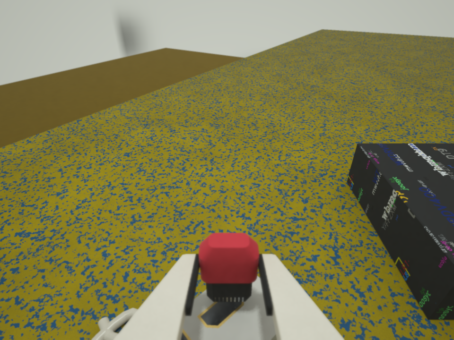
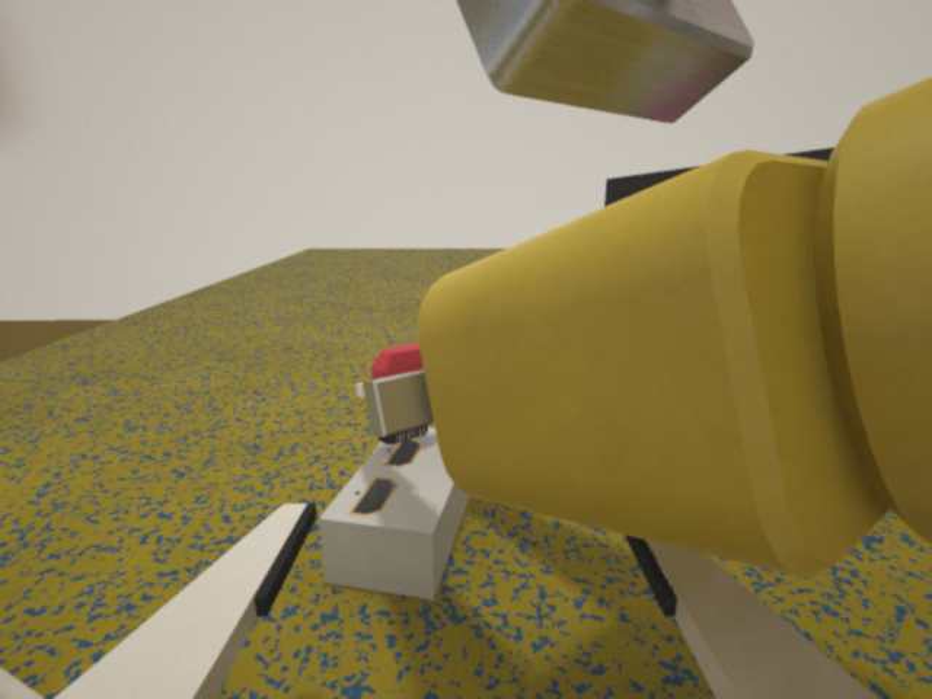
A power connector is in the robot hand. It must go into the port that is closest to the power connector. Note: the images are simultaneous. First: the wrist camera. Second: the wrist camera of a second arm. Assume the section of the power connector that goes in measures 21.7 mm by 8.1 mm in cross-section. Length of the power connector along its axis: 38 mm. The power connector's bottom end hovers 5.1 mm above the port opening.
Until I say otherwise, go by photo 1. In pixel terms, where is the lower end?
(229, 294)
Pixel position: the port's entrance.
(224, 307)
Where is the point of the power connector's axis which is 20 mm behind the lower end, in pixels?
(228, 268)
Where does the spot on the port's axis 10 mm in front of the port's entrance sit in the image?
(223, 296)
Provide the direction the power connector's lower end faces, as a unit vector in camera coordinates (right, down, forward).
[0.00, 0.83, 0.55]
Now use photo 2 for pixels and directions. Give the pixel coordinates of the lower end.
(405, 436)
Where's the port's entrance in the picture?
(405, 452)
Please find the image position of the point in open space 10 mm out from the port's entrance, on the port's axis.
(404, 430)
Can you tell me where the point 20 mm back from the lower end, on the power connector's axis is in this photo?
(404, 391)
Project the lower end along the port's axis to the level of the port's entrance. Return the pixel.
(405, 447)
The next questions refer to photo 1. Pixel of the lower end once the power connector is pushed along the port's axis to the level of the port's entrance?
(229, 300)
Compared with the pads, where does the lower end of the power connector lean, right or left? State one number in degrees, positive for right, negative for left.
0
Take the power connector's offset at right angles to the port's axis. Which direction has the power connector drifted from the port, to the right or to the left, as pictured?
It has drifted to the right.
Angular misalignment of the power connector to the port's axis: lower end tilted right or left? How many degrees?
0°
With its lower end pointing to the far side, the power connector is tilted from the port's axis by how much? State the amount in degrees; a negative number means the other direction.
0
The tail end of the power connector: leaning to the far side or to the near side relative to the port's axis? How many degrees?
0°
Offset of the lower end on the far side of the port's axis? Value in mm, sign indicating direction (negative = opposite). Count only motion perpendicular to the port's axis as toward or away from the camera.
4
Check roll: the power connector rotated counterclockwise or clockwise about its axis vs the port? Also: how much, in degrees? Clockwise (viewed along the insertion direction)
42° clockwise
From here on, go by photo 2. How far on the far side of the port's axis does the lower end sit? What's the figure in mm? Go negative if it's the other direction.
5
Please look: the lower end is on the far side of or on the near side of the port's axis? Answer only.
Far side
